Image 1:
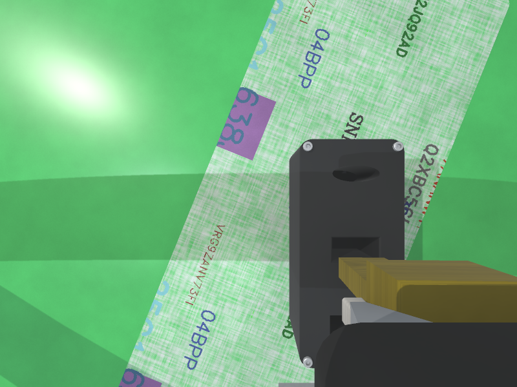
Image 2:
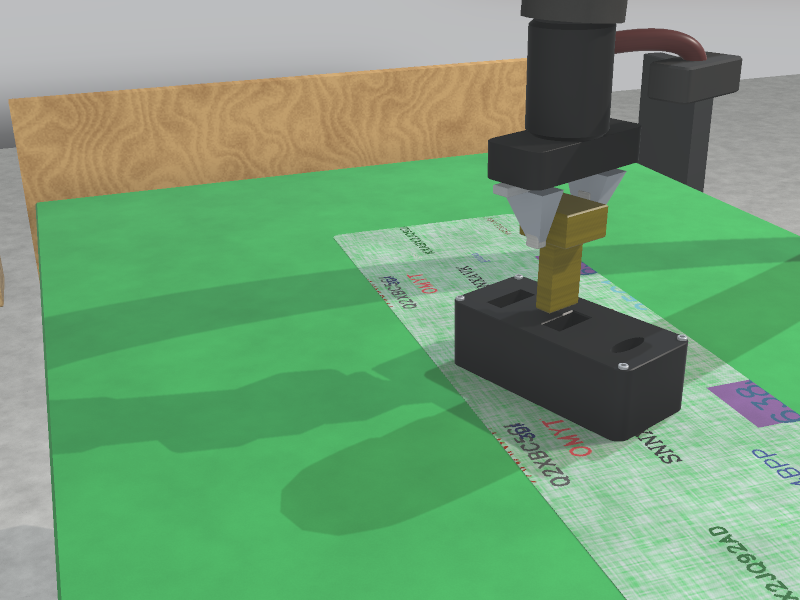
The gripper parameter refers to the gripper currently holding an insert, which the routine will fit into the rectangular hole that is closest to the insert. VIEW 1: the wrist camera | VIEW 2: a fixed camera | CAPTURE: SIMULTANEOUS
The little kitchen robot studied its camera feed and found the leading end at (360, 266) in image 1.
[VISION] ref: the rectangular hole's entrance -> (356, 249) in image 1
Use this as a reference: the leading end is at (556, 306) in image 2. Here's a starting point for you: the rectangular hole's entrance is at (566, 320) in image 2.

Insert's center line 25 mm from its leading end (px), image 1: (380, 282)
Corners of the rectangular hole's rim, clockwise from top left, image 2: (541, 323), (572, 310), (590, 317), (559, 330)
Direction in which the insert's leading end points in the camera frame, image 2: [-0.01, 0.93, 0.37]
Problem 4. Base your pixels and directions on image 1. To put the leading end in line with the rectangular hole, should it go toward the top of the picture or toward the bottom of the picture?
Up
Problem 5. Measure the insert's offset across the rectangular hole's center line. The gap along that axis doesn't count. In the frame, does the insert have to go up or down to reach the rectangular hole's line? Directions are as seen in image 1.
It has to go up in the frame.
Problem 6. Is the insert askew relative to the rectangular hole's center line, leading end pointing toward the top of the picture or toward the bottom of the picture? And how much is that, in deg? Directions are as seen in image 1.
Down, 0.1°
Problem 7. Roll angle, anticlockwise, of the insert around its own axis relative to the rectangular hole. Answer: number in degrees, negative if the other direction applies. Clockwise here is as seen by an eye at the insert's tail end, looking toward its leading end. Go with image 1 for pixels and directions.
0.0
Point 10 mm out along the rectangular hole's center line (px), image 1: (363, 253)
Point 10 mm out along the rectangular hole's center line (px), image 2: (566, 307)
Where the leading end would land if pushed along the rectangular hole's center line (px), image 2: (556, 316)
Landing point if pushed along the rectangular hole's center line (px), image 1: (355, 263)
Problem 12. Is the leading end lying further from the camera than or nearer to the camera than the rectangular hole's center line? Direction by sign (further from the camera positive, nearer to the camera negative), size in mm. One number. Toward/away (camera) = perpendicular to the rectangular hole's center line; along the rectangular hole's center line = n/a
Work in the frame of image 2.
6
